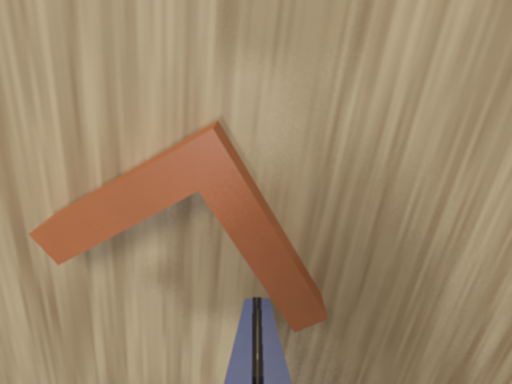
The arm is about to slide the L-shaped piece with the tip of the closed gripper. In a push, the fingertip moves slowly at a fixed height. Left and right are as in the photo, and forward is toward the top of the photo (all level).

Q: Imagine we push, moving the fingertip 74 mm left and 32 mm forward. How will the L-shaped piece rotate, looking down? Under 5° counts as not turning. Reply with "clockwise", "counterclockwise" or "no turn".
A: clockwise

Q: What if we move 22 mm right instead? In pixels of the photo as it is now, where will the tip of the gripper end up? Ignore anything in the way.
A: (312, 305)

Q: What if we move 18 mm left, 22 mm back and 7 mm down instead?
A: (215, 332)

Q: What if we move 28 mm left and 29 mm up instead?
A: (169, 371)

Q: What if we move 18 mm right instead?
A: (300, 305)
